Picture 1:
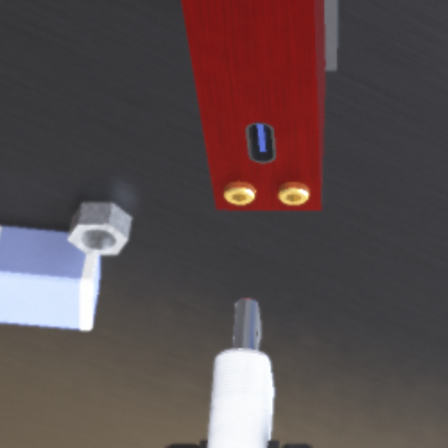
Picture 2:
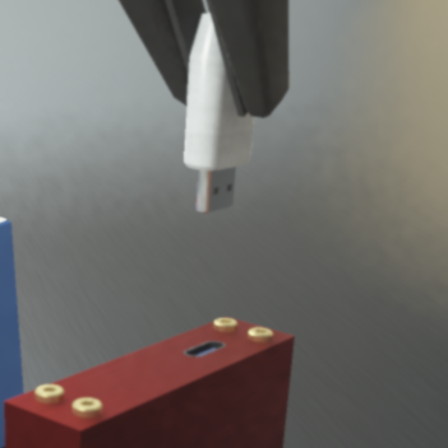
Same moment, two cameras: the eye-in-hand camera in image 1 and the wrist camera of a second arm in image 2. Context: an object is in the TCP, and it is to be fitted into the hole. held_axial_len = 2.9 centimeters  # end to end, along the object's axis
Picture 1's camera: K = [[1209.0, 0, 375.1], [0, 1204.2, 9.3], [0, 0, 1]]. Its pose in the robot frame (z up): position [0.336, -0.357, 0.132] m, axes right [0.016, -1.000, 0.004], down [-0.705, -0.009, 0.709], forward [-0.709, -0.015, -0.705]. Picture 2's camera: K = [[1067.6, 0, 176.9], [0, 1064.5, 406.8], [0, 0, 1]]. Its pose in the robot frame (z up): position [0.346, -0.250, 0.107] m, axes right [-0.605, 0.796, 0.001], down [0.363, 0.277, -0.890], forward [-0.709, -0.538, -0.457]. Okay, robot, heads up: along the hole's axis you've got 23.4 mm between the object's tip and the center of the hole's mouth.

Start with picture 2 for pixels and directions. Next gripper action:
It's lined up and straight, so push it straight in.
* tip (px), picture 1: [248, 313]
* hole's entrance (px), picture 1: [261, 143]
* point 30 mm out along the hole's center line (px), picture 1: [245, 368]
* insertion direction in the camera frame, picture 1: [0.00, -0.77, 0.64]
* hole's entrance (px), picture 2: [204, 348]
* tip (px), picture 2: [214, 209]
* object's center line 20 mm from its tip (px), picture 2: [223, 76]
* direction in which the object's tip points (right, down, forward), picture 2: [-0.06, 0.92, 0.39]
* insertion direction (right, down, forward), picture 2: [-0.06, 0.92, 0.39]
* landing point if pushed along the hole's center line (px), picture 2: [204, 349]
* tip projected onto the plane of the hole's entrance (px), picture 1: [260, 142]
